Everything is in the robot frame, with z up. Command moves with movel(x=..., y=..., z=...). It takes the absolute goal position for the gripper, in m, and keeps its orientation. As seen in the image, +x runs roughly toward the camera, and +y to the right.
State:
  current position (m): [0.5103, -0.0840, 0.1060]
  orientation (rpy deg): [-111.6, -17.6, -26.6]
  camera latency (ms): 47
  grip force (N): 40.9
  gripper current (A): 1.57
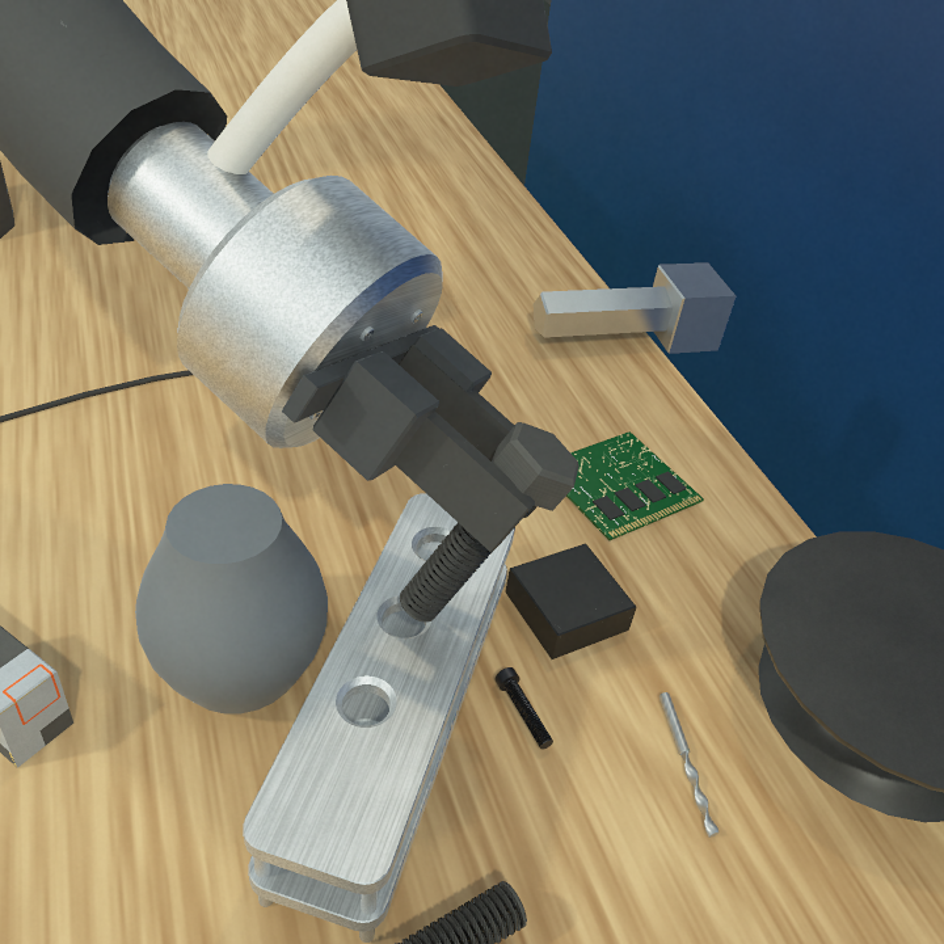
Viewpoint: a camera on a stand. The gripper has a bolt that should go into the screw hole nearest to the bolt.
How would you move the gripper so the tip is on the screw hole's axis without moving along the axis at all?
movel(x=0.5094, y=-0.0882, z=0.1060)
